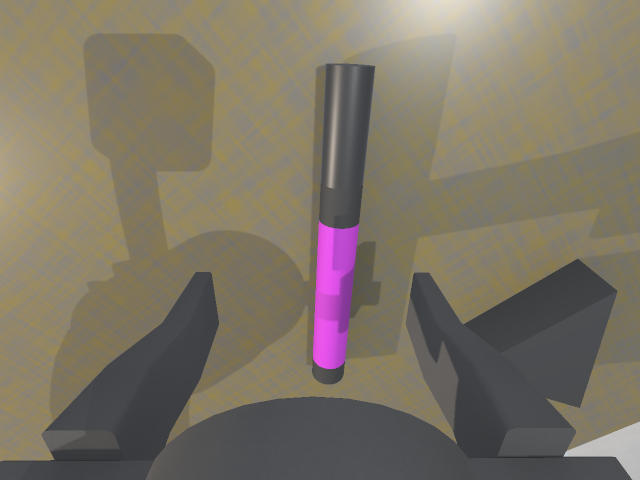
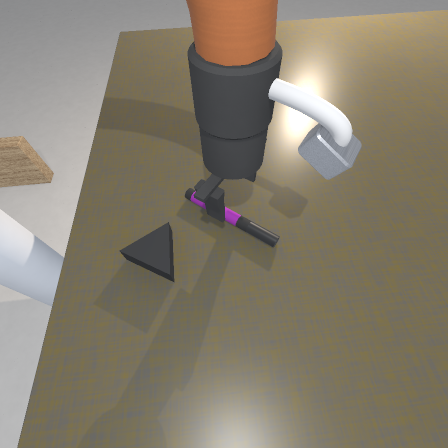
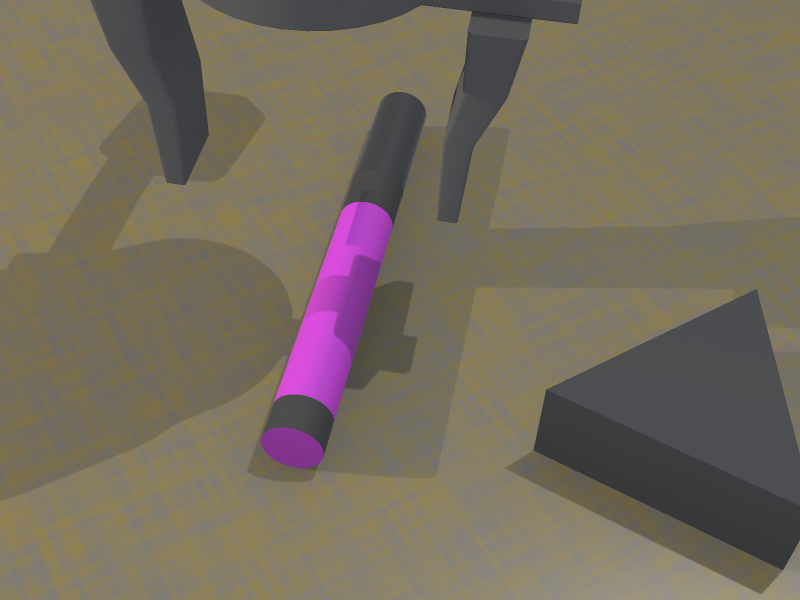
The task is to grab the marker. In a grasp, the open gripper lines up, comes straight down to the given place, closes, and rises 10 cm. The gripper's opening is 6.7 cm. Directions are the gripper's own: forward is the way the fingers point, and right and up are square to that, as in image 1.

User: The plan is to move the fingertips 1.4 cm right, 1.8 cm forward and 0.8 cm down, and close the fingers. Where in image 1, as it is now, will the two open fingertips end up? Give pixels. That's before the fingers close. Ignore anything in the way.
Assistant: (263, 287) and (431, 287)

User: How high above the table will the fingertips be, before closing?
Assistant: 2.0 cm

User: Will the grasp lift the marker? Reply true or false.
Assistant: false
